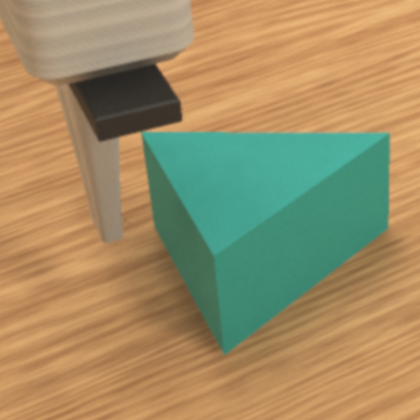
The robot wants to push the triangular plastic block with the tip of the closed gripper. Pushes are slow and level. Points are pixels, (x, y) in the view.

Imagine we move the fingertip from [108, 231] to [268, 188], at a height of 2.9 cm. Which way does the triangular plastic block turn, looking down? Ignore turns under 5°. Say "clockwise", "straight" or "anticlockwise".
straight
